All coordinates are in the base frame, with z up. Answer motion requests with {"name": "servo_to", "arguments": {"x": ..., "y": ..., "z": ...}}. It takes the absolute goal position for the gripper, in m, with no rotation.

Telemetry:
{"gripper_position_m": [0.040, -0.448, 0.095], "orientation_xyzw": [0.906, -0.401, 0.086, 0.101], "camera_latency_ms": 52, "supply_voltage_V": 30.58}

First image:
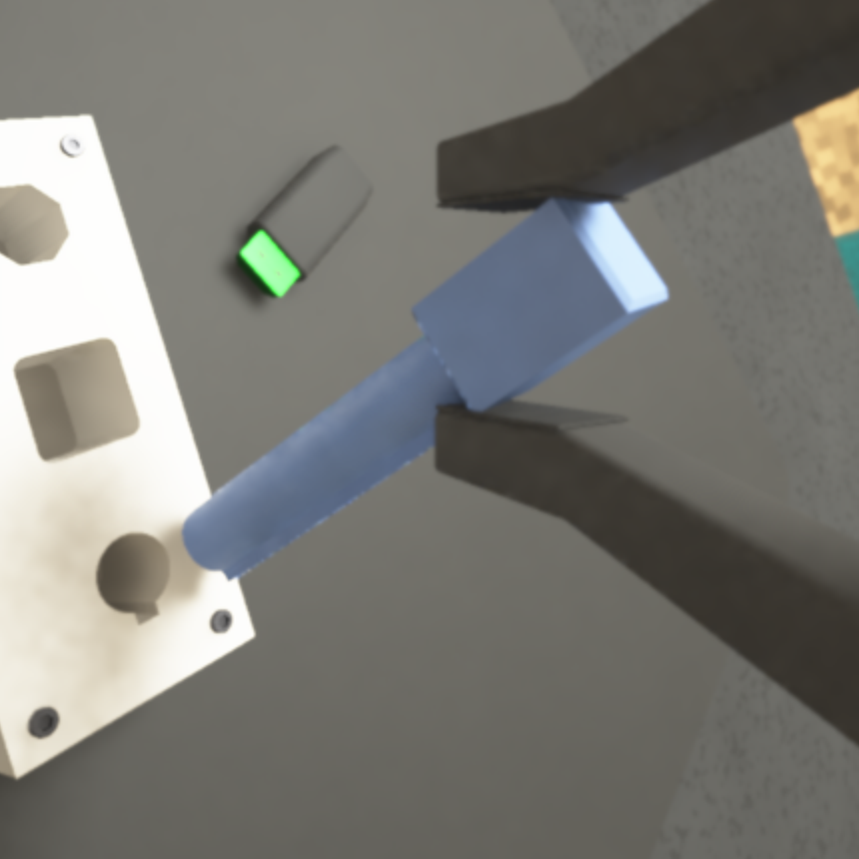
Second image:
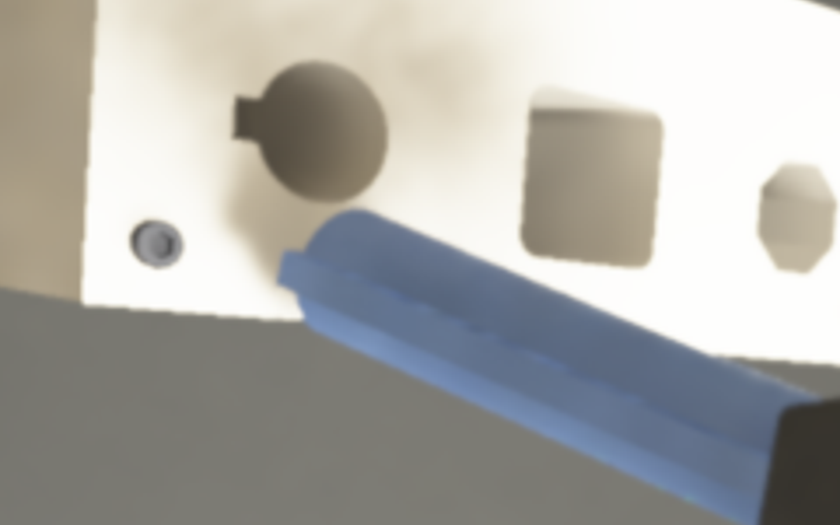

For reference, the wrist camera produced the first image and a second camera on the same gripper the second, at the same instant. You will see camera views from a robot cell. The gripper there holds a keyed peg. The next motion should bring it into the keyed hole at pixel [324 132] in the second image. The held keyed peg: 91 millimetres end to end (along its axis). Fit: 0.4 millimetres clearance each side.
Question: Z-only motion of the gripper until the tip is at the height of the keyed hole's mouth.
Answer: {"name": "servo_to", "arguments": {"x": 0.040, "y": -0.448, "z": 0.090}}

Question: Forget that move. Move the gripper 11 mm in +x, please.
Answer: {"name": "servo_to", "arguments": {"x": 0.051, "y": -0.448, "z": 0.095}}

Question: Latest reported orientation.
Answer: [0.906, -0.401, 0.086, 0.101]
